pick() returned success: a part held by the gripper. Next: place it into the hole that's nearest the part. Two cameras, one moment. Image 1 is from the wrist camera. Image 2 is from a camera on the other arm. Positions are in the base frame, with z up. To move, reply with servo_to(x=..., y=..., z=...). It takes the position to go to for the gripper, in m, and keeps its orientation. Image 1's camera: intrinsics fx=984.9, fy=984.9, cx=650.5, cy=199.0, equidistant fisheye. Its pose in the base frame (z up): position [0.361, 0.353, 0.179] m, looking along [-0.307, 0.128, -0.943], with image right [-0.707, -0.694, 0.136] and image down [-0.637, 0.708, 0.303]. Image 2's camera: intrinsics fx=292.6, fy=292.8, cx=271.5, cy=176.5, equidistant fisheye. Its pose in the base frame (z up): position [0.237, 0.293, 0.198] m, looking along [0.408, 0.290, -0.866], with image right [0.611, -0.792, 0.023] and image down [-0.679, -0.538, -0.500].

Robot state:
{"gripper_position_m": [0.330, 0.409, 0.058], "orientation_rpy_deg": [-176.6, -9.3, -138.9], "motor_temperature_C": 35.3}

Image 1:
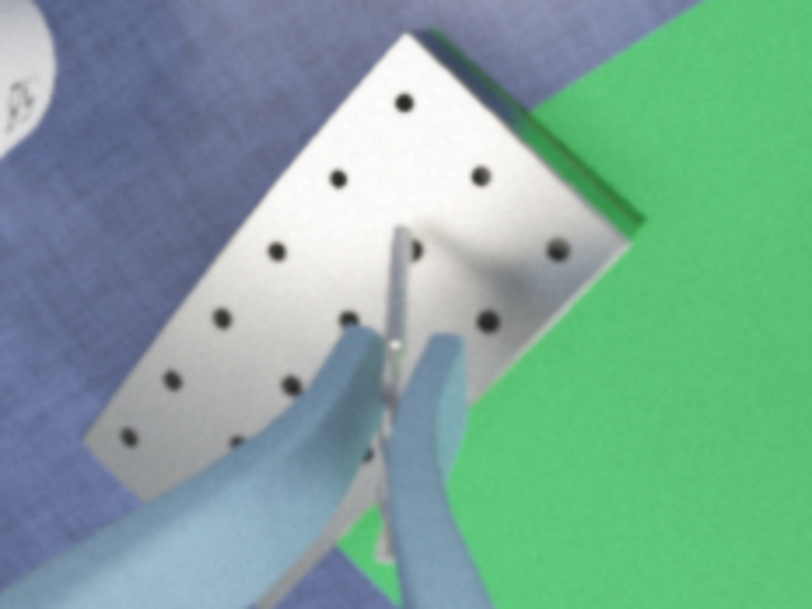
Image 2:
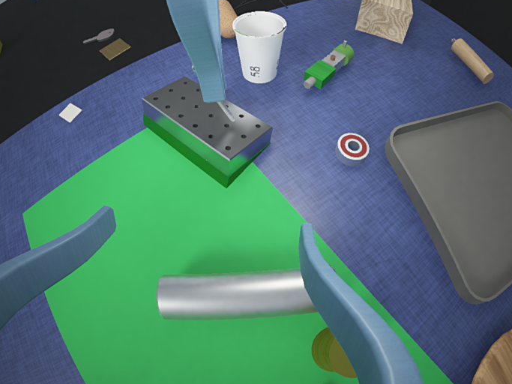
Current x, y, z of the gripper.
[0.330, 0.409, 0.058]
